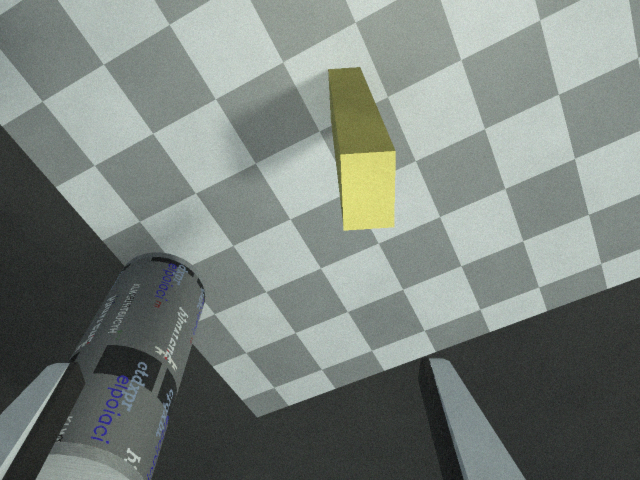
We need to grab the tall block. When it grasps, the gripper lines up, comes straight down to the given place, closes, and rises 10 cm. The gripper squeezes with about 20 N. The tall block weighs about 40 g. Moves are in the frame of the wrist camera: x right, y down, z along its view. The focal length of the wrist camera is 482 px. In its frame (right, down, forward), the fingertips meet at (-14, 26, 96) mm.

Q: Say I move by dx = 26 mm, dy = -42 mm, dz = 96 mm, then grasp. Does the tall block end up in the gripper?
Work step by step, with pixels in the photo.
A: Open fingertips: (266, 201) and (434, 200)
Their height above the table: 70 mm
Way in: clear.
Between the pads: nothing. They close 8 mm to the side of it.
Answer: No

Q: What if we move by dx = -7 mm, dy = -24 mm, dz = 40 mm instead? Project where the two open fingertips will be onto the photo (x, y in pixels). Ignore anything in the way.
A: (127, 247) and (365, 245)

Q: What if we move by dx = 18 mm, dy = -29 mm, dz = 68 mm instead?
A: (234, 233) and (431, 231)

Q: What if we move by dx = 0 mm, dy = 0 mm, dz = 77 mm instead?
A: (188, 313) and (375, 311)

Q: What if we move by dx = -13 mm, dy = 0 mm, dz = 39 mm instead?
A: (104, 333) and (343, 330)

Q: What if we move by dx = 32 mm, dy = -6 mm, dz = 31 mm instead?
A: (262, 318) and (515, 315)

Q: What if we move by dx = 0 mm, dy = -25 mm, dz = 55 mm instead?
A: (168, 244) and (383, 242)
